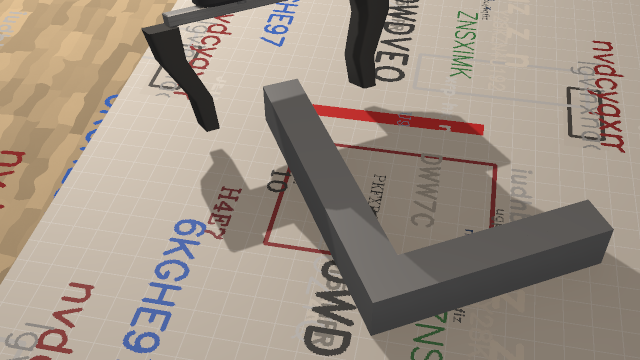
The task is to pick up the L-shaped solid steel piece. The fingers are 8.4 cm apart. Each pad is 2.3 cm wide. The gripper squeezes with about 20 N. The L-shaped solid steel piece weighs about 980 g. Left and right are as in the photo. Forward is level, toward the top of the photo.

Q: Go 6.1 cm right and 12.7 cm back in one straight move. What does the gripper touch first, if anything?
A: The L-shaped solid steel piece
